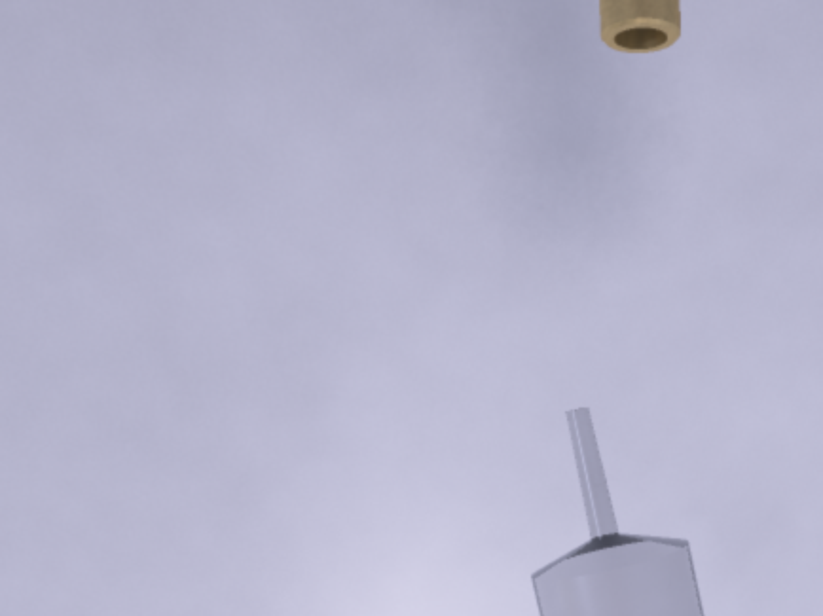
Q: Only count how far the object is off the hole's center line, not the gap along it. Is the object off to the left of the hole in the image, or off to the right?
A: It's off to the left.
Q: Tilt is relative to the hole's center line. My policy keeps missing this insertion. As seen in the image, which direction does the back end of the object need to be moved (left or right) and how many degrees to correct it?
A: Left, 10.1 degrees
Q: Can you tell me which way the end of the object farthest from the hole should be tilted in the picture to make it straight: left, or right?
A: Left
